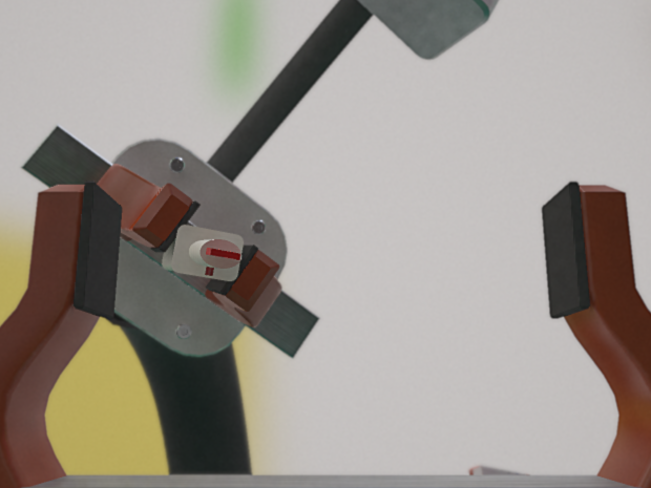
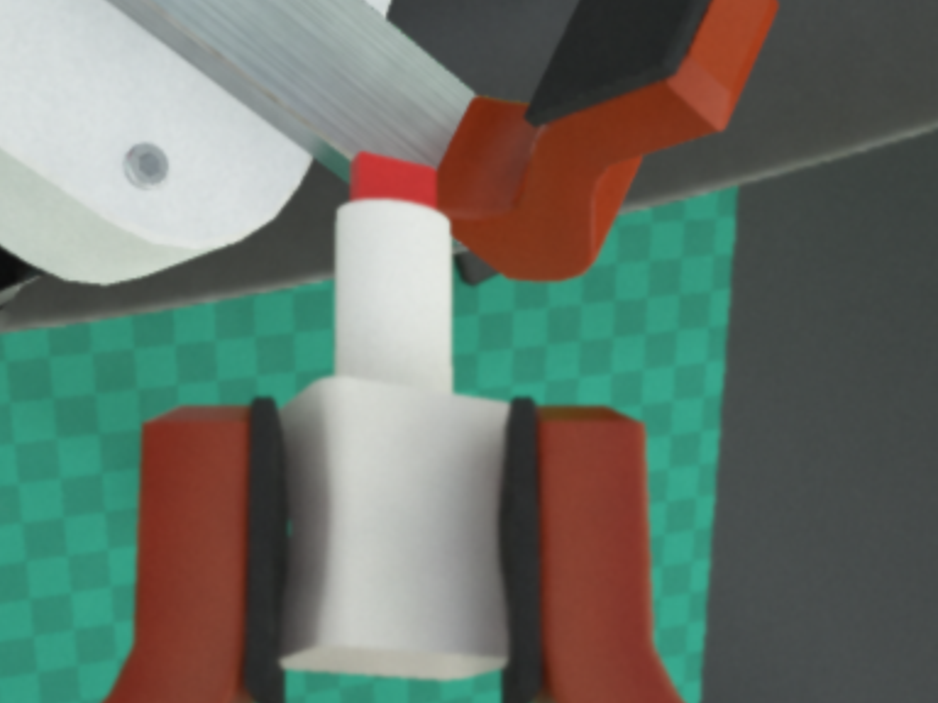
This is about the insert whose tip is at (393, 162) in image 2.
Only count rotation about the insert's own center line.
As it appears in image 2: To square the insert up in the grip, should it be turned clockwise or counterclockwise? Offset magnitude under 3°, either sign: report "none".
counterclockwise
